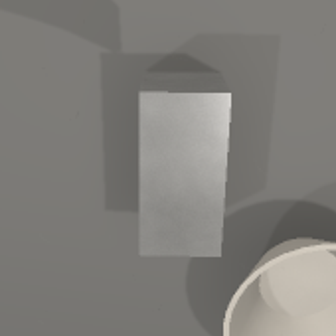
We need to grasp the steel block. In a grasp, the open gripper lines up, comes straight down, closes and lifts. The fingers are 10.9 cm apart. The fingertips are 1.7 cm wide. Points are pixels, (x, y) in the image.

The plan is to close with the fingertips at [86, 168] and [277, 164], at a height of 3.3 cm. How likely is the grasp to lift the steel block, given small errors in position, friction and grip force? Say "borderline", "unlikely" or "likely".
borderline
